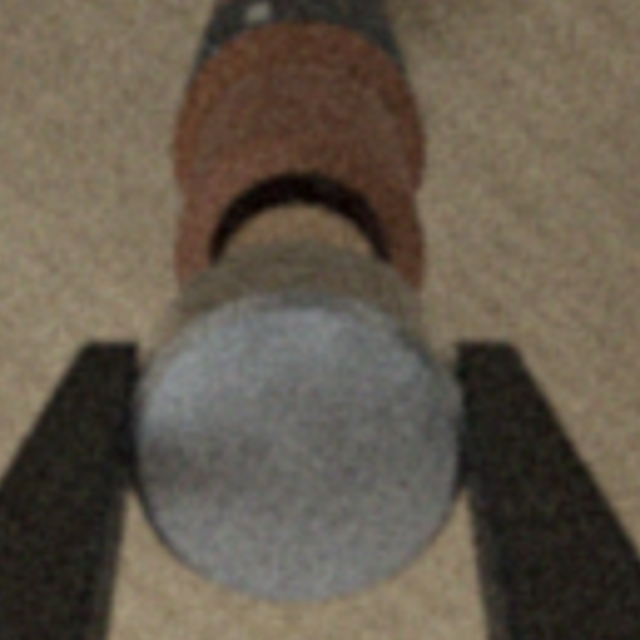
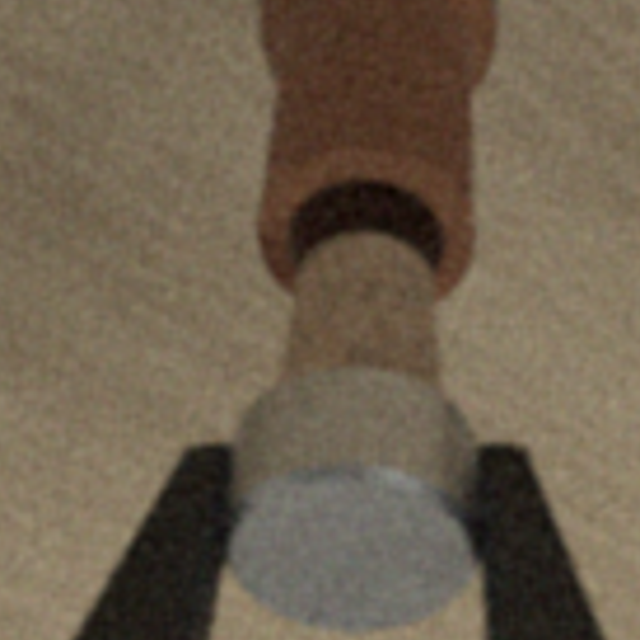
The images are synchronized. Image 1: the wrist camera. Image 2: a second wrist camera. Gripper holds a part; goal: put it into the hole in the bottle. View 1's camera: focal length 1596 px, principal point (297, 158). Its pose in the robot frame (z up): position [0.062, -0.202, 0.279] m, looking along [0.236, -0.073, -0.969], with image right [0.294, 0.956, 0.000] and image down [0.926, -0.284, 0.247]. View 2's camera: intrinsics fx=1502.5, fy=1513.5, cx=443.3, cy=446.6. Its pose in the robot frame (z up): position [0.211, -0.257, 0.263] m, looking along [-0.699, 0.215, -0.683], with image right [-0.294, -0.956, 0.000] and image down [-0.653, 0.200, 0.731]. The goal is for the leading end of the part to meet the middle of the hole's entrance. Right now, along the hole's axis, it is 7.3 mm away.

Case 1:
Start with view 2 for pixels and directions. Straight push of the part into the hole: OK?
Yes. It's lined up and straight, so slide it straight in.
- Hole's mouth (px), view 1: (299, 260)
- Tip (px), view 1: (298, 282)
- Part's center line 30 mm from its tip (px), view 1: (297, 410)
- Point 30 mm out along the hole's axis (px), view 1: (300, 375)
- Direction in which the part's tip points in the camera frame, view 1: [0.00, -0.25, 0.97]
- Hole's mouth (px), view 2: (366, 243)
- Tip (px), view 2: (365, 286)
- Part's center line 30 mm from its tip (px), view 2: (354, 491)
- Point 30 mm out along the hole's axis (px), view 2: (355, 435)
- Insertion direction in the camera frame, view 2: [0.00, -0.73, 0.68]
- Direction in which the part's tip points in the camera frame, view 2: [0.00, -0.73, 0.68]
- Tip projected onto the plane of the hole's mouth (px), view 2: (367, 244)
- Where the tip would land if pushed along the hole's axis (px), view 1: (298, 259)
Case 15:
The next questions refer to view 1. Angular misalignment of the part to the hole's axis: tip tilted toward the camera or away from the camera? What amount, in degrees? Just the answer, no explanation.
0°
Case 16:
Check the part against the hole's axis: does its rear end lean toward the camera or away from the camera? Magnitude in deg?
0°
